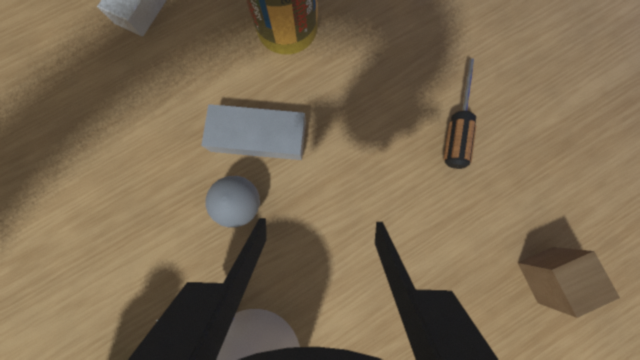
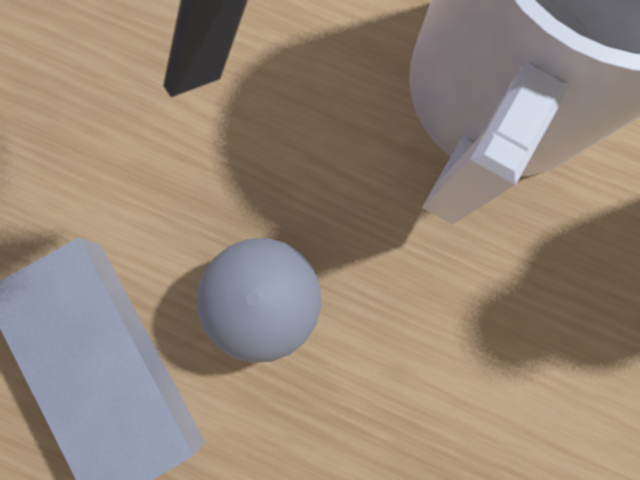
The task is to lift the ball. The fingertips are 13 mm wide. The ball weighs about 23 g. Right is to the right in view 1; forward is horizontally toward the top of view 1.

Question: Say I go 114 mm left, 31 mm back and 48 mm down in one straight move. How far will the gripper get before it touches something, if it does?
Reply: About 114 mm
